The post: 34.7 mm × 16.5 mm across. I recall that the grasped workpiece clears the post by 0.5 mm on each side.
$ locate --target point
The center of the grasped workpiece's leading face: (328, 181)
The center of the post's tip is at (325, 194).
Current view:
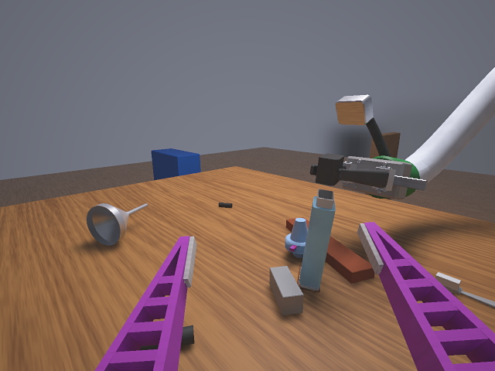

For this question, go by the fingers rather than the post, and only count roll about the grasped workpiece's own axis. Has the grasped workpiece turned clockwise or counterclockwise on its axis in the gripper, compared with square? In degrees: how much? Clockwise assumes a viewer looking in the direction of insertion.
Counterclockwise, 22°

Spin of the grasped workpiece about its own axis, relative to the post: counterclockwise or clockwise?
Clockwise

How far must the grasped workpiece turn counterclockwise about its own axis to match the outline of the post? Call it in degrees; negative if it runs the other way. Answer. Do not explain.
14

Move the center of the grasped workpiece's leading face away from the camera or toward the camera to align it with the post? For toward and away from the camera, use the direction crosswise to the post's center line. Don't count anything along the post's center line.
Toward

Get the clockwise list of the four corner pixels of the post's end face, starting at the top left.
(318, 188), (333, 191), (334, 200), (317, 197)

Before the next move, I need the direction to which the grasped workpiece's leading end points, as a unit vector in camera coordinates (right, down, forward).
[-0.07, 0.96, 0.28]

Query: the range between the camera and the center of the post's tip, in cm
29.5 cm

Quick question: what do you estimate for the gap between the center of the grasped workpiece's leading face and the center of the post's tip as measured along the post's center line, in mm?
11.5 mm

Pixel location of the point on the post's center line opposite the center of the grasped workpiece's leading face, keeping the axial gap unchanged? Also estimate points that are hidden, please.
(327, 184)

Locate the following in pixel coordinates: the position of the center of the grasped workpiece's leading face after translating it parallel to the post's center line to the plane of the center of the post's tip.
(326, 190)
